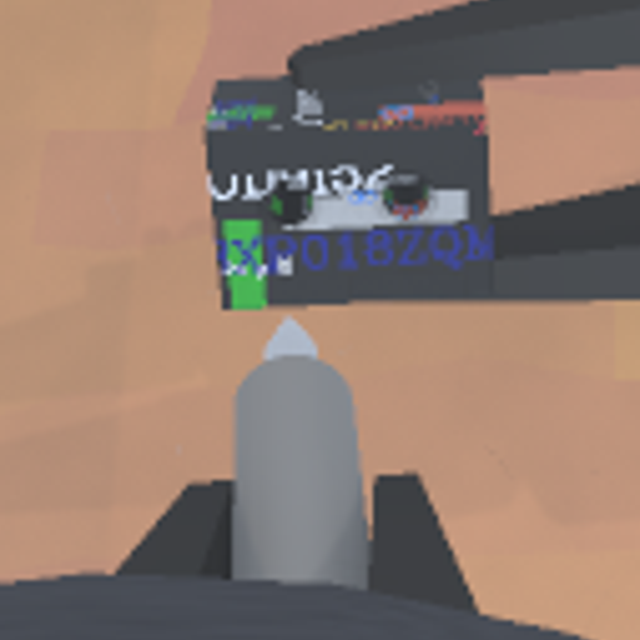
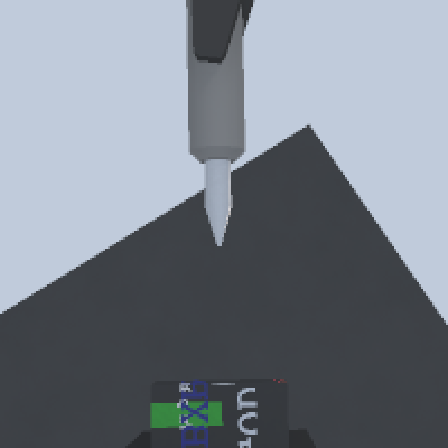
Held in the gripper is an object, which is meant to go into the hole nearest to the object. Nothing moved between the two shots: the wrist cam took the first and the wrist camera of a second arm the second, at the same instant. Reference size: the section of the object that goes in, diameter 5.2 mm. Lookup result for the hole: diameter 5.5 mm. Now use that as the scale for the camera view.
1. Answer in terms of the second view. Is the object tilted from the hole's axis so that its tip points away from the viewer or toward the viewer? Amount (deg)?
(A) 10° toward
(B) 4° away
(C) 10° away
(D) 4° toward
B

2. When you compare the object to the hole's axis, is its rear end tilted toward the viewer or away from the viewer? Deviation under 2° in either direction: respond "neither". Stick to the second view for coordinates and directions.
toward

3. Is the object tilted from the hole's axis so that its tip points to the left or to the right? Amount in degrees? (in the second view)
0°

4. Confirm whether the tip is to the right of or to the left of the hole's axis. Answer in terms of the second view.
left

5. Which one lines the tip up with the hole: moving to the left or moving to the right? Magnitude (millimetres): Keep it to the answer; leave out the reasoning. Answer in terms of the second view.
right, 1.7 mm
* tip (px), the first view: (289, 319)
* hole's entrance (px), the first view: (289, 207)
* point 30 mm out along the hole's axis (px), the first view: (276, 321)
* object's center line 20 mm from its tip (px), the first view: (294, 413)
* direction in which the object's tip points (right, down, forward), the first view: [-0.06, -0.35, 0.94]
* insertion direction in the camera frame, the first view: [0.01, -0.35, 0.94]
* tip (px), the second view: (219, 246)
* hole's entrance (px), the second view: (230, 379)
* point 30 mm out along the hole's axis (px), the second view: (227, 228)
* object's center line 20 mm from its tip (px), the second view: (217, 146)
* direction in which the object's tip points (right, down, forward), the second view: [0.02, 1.00, -0.07]
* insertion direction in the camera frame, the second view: [0.02, 0.99, -0.13]
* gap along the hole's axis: 26.3 mm
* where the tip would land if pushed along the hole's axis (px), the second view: (221, 380)
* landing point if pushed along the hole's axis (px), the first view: (298, 220)

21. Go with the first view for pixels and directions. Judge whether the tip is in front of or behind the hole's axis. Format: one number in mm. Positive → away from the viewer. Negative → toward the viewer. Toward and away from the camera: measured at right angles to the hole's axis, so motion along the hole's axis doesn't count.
1.5

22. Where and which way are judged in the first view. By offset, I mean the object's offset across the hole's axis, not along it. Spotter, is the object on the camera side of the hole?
No

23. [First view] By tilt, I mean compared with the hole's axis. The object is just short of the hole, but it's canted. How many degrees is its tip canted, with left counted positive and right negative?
+4°
